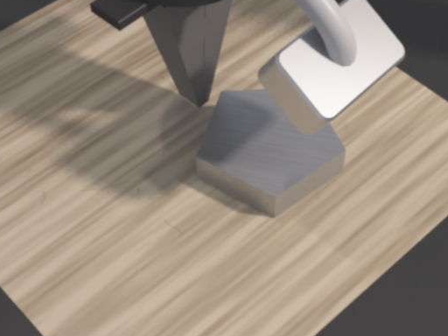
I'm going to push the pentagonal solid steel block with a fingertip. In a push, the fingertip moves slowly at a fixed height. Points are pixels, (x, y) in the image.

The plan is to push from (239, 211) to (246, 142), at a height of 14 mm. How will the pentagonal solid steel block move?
It slides, and turns clockwise by about 15° (seen from above).

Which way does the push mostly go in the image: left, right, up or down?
up
